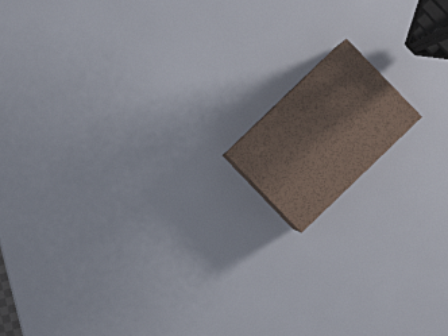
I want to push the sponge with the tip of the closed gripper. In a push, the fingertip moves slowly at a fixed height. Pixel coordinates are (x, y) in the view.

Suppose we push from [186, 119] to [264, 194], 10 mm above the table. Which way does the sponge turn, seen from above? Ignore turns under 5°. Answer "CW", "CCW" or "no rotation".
CCW
